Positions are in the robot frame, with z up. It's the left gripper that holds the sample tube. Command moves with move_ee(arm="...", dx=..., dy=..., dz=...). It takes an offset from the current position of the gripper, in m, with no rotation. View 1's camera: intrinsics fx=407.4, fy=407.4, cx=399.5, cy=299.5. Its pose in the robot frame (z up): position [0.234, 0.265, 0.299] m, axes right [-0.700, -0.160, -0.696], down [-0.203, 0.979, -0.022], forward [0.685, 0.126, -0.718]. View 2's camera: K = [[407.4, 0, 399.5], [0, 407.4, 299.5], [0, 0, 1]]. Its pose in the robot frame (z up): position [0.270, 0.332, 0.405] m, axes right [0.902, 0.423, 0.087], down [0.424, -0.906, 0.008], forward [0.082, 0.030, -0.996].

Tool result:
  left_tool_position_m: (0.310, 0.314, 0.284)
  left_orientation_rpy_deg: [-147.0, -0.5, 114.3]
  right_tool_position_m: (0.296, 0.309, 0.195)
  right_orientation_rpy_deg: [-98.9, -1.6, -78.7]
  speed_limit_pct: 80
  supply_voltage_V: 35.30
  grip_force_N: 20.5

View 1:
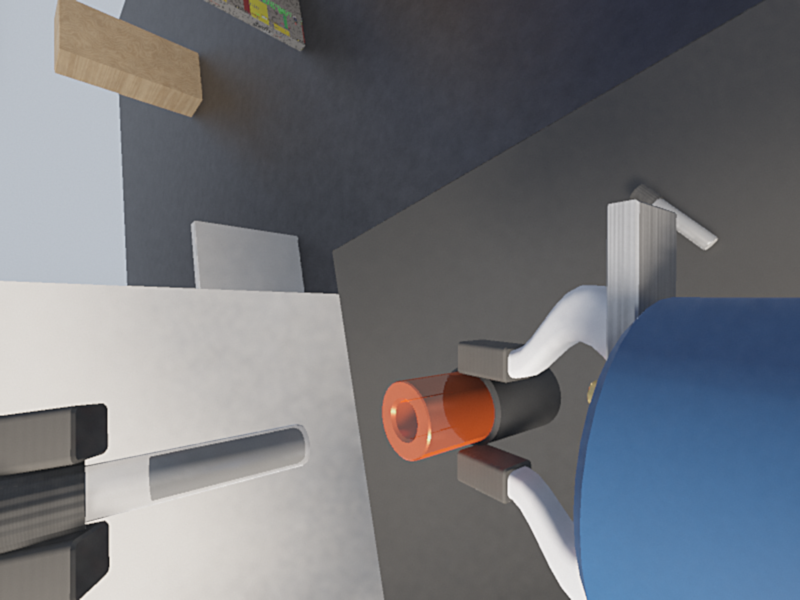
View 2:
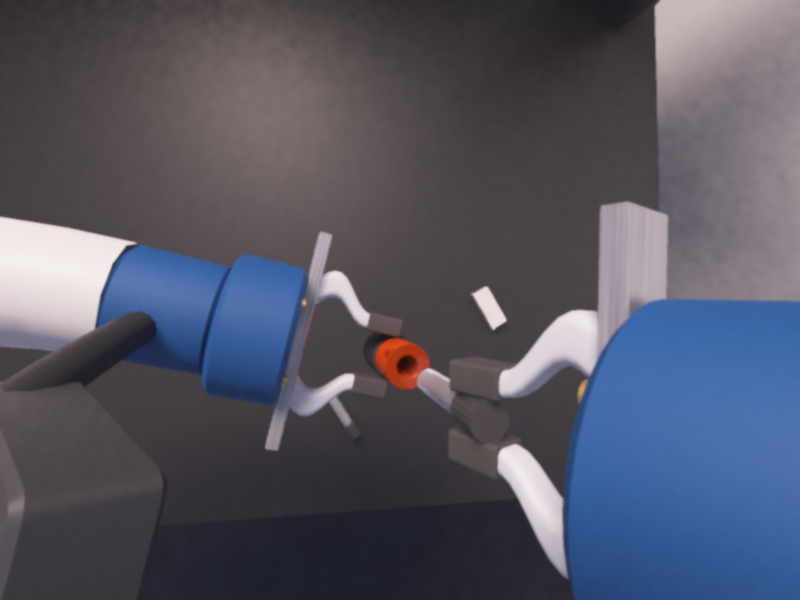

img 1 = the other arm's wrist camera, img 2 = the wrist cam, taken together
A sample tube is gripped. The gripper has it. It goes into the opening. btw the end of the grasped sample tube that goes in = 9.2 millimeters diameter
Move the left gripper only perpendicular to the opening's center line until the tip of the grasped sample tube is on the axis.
move_ee(arm="left", dx=0.000, dy=0.000, dz=0.000)

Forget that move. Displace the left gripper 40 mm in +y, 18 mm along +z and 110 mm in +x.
move_ee(arm="left", dx=0.110, dy=0.040, dz=0.018)
